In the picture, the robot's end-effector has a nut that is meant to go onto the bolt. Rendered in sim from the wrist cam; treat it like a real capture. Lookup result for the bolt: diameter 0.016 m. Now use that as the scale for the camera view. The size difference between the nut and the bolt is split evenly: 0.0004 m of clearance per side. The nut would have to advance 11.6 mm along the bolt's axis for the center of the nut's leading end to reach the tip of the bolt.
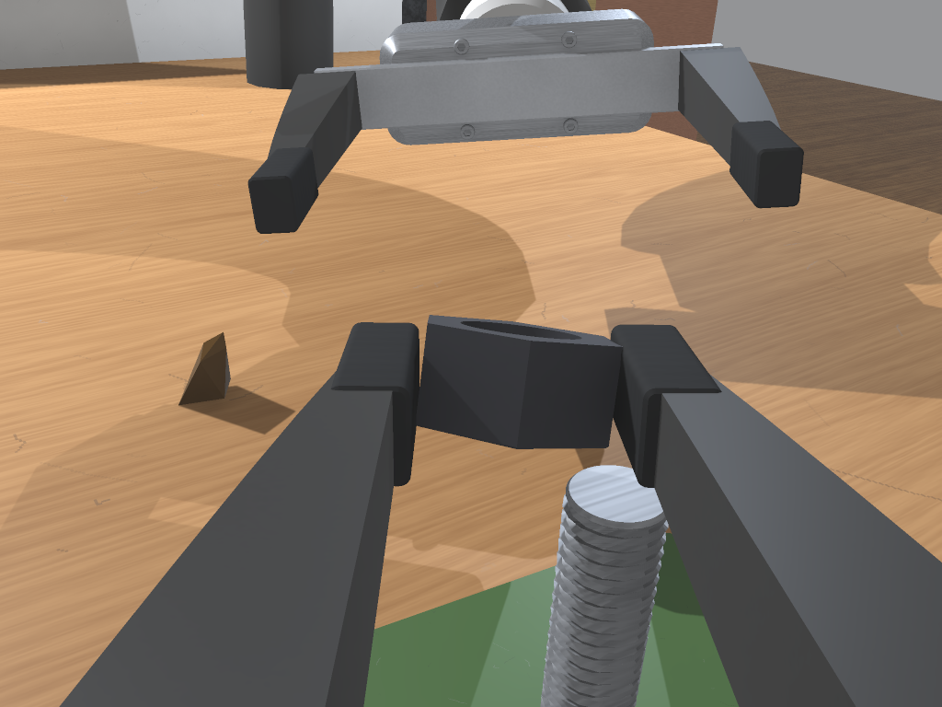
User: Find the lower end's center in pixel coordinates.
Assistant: (508, 426)
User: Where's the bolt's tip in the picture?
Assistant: (618, 492)
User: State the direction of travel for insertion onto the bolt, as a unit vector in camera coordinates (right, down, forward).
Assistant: [-0.05, 0.89, 0.44]
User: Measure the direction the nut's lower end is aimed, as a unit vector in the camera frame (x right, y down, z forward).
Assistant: [-0.12, 0.99, 0.11]
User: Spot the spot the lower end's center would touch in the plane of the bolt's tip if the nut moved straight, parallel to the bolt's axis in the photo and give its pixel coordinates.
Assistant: (502, 495)
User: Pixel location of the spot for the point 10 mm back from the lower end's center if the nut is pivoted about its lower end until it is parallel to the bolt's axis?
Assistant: (513, 362)
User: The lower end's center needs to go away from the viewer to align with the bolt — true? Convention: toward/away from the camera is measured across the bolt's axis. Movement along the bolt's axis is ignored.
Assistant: Yes
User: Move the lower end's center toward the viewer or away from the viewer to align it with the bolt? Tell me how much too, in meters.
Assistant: Away, 0.0046 m
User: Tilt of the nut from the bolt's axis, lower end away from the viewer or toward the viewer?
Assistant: Toward
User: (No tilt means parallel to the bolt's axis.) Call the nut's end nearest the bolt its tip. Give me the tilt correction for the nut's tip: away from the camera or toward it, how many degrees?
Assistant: Away from the camera, 20°
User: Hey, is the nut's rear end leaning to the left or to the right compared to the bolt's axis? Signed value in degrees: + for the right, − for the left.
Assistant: 1
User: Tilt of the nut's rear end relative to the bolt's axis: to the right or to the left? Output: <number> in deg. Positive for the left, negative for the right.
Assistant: -1
